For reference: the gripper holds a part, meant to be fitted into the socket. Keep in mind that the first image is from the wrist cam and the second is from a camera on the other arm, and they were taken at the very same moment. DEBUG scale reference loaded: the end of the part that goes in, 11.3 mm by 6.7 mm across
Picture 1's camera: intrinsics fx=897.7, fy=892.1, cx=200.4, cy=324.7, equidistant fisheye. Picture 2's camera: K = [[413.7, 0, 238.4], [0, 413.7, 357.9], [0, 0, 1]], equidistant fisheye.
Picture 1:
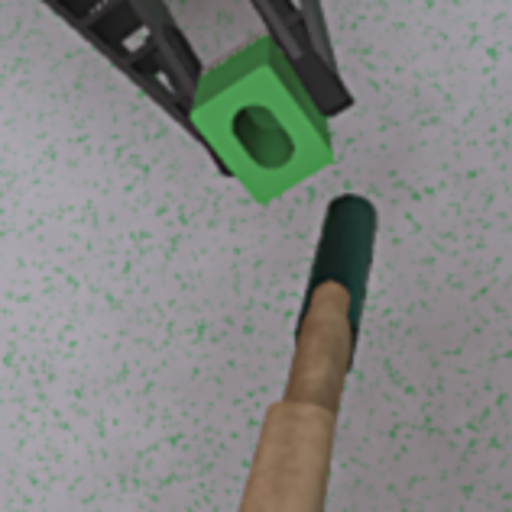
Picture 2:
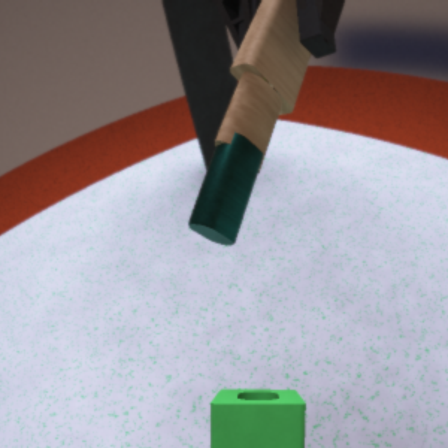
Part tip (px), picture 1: (350, 227)
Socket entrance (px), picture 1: (262, 137)
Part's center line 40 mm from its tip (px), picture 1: (292, 482)
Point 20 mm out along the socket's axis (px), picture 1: (261, 189)
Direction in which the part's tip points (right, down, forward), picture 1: [0.26, -0.70, 0.67]
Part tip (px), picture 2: (211, 235)
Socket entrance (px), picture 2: (258, 395)
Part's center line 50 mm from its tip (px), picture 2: (276, 54)
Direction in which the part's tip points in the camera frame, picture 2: [-0.29, 0.96, -0.01]
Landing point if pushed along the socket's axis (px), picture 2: (210, 390)
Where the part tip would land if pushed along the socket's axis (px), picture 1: (335, 139)
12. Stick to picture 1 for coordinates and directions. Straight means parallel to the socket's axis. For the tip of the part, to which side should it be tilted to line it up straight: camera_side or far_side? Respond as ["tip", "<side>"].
["tip", "far_side"]
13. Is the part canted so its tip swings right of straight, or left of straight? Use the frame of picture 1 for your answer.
Right
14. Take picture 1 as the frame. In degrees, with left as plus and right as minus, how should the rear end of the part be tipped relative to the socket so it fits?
-12°
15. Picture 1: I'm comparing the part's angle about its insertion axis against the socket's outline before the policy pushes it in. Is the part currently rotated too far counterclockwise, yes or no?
No.
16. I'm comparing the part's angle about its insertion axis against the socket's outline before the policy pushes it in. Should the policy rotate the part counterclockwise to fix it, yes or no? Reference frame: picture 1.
Yes.
